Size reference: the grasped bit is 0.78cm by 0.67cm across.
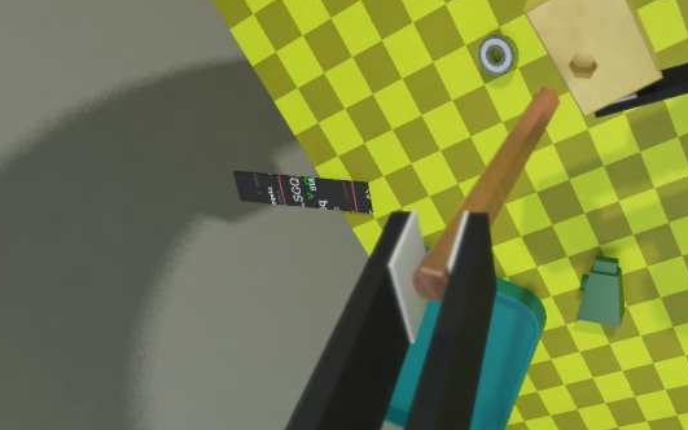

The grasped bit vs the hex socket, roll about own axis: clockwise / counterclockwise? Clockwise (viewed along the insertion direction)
Clockwise
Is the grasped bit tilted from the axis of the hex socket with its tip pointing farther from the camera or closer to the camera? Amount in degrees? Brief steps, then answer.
Tip at (547, 98)
50 mm back along its center line: (493, 186)
If it were straight, that would be at (534, 195)
The difference has a component of 3.0 px closer to the camera
At about 4.03 px/mm, that's 3.0 / 4.03 = 0.7 mm
Its back end leans asin(0.7 / 50) = 1° that way, so its tip points farther from the camera
=> 1° farther
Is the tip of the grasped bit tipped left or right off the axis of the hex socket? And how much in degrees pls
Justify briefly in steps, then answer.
Tip at (547, 98)
50 mm back along its center line: (493, 186)
If it were straight, that would be at (534, 195)
The difference has a component of 41.3 px left
At about 4.79 px/mm, that's 41.3 / 4.79 = 8.6 mm
Its back end leans asin(8.6 / 50) = 10° that way, so its tip points right
=> 10° right
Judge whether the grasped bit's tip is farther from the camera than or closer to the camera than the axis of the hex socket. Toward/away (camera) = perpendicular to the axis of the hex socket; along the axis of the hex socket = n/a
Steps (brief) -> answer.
Tip at (547, 98), hex socket at (583, 65)
Gap along the axis ≈ 10.9 mm
Pushed straight in, it lands at (549, 83)
Its miss has a component of 21.3 px farther from the camera
Scale that way ≈ 3.35 px/mm
Offset = 21.3 / 3.35 = 6.4 mm
=> Farther
